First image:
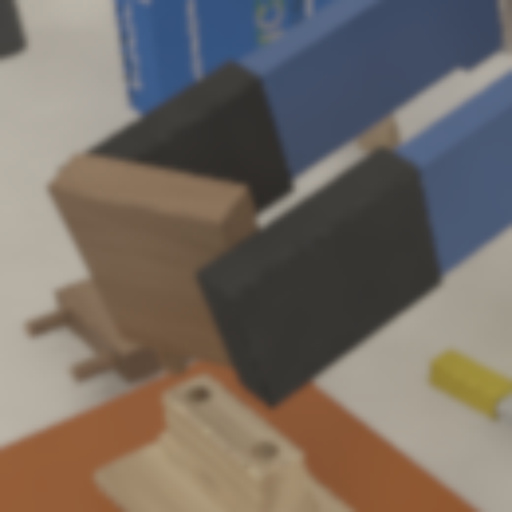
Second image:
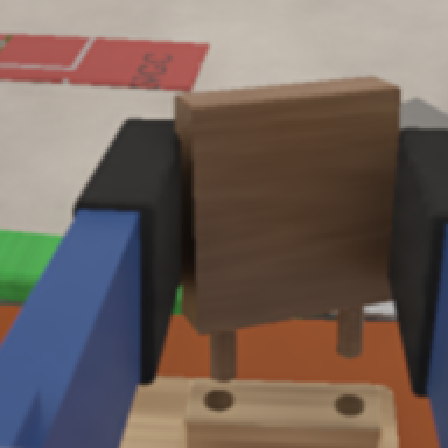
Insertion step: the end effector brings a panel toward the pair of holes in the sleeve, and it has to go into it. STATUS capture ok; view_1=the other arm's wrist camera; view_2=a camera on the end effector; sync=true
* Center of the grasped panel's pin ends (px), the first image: (227, 383)
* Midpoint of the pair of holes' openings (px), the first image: (231, 421)
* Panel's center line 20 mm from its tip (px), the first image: (196, 309)
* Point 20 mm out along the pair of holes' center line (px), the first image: (222, 338)
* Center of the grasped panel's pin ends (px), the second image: (287, 366)
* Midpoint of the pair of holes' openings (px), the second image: (284, 403)
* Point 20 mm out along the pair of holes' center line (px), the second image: (289, 318)
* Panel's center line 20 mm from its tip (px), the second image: (289, 259)
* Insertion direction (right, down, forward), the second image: [0.06, 0.85, 0.53]
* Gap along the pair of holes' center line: 9 mm
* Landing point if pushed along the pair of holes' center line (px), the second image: (285, 403)
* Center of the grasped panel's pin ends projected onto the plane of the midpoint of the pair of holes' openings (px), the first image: (231, 421)
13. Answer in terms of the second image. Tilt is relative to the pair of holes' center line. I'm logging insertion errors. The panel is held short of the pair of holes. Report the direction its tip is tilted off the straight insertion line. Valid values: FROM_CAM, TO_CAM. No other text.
TO_CAM
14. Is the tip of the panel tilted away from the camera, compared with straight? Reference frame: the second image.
No
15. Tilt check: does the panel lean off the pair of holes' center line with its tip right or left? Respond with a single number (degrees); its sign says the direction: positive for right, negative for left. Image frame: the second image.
2
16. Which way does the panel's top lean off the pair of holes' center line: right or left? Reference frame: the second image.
Left
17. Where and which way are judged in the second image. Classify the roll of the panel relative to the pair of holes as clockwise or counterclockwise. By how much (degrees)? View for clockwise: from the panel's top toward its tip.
Counterclockwise, 23 degrees
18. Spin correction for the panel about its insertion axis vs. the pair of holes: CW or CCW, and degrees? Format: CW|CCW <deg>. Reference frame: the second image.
CW 23
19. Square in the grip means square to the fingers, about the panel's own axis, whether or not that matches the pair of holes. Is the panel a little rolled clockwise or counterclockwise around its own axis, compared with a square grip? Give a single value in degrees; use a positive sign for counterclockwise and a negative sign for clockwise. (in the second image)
23
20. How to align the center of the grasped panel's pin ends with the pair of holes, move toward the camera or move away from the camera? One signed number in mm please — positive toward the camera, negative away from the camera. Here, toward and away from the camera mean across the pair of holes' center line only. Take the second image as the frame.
0
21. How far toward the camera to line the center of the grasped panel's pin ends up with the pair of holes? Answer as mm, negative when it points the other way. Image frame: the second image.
0
